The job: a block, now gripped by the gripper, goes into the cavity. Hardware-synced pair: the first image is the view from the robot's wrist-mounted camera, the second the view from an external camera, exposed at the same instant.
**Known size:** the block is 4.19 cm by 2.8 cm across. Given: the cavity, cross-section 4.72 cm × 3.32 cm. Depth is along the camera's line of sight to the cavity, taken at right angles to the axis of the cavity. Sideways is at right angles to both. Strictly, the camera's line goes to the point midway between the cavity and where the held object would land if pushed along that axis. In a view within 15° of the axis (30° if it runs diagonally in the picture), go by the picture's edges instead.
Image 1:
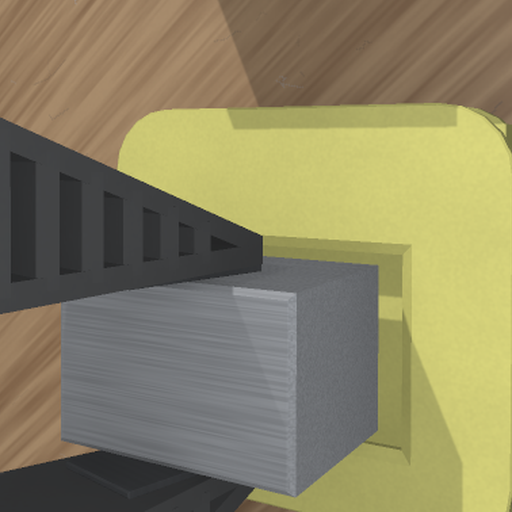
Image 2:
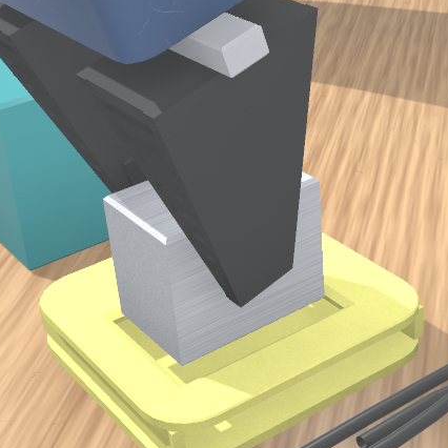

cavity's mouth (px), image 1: (273, 337)
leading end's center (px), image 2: (223, 308)
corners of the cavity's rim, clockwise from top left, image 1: (165, 239), (400, 255), (399, 452), (165, 407)
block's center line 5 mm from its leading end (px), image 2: (221, 291)

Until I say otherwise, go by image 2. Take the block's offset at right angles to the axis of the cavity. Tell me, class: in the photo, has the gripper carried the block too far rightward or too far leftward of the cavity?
It has carried it too far leftward.

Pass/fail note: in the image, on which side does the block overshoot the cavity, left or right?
Left
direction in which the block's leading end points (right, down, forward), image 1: [0.53, -0.01, 0.85]
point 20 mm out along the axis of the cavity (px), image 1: (218, 361)

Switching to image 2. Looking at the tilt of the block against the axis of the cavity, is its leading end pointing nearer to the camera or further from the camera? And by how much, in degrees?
further, 0.3°
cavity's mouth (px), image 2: (227, 310)

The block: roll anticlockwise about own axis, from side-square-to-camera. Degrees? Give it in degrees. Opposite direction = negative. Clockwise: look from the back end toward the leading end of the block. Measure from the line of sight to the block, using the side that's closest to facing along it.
31.1
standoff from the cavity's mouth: 0.3 mm
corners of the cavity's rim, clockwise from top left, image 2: (111, 316), (264, 250), (344, 303), (183, 381)
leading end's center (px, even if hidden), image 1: (269, 332)

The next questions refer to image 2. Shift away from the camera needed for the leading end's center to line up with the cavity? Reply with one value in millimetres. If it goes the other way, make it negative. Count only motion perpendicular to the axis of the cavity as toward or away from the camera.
-0.5

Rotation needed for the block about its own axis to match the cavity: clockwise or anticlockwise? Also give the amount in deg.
0.0°
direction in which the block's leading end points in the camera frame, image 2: [0.09, 0.86, 0.50]
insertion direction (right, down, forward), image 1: [0.52, -0.01, 0.85]
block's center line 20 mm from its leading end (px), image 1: (213, 355)
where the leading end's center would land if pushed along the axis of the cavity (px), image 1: (270, 331)
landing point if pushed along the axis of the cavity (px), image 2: (223, 309)

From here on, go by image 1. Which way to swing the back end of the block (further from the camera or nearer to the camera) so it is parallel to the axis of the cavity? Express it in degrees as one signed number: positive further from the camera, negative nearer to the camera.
-0.5

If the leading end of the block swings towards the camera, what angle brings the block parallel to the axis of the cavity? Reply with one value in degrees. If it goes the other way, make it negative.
-0.5
